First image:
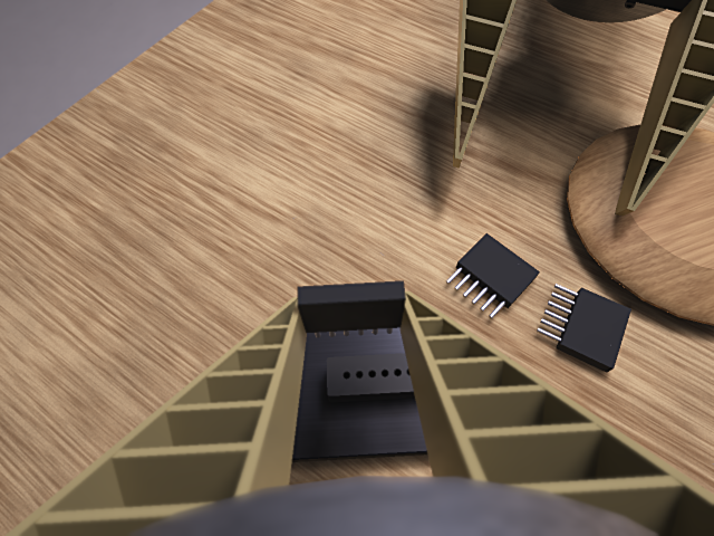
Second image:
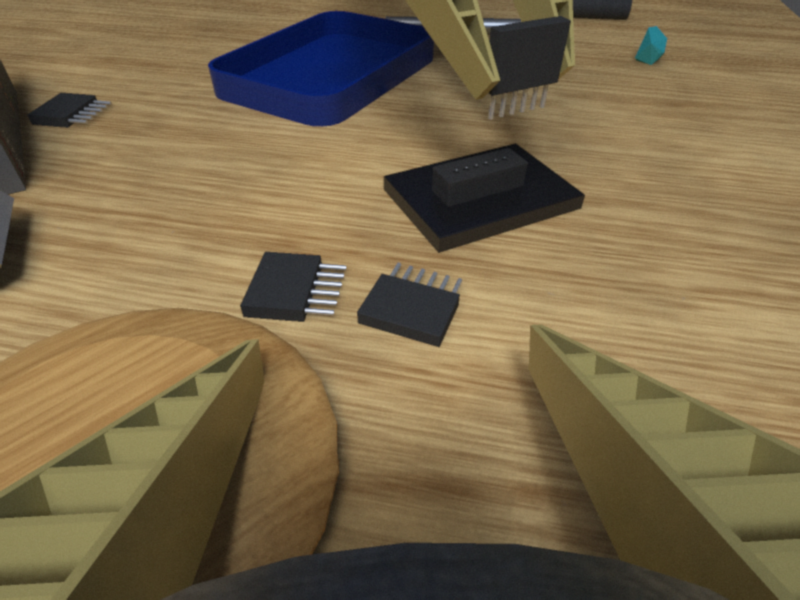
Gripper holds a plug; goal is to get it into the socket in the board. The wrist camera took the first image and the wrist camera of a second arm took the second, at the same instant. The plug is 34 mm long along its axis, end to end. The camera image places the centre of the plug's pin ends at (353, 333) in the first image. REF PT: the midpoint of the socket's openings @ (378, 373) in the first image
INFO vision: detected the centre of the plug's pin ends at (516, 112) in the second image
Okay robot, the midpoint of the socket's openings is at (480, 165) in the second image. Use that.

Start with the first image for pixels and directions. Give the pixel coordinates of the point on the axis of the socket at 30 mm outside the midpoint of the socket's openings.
(381, 349)
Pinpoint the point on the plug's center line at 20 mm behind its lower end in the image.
(352, 311)
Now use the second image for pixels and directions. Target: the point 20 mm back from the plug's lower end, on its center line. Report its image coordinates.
(525, 61)
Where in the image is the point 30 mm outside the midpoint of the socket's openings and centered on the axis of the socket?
(489, 98)
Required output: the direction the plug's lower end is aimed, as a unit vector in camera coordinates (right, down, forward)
[-0.01, 0.72, 0.69]
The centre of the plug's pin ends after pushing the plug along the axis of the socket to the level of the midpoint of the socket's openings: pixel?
(507, 168)
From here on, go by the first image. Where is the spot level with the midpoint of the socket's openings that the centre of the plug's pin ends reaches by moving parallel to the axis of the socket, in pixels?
(354, 355)
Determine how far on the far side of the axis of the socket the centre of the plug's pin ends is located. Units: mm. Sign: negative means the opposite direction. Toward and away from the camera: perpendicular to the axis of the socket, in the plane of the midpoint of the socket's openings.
7.0
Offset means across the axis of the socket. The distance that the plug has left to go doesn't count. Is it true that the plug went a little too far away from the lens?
Yes
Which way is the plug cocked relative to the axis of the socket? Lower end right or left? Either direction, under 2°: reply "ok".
ok
